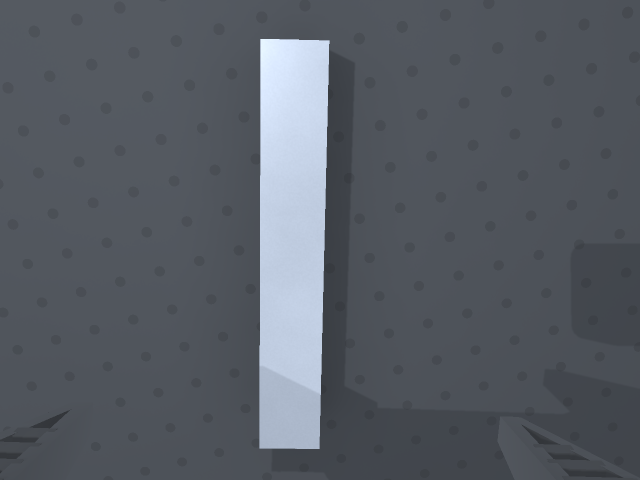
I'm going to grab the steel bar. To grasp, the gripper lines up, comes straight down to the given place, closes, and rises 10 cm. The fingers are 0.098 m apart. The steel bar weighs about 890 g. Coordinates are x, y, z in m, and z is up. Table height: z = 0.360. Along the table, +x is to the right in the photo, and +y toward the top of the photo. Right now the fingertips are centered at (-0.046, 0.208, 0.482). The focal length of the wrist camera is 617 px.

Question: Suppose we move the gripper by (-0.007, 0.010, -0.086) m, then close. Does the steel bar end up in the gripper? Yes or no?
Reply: No

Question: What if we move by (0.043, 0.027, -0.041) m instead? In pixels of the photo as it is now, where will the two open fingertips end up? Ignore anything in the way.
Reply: (279, 264) and (604, 277)

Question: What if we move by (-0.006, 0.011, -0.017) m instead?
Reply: (87, 344) and (458, 358)

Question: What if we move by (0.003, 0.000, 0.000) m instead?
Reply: (105, 415) and (510, 428)

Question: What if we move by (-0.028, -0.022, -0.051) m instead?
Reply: (65, 403) and (364, 413)

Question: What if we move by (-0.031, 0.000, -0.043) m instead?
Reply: (41, 349) and (359, 360)
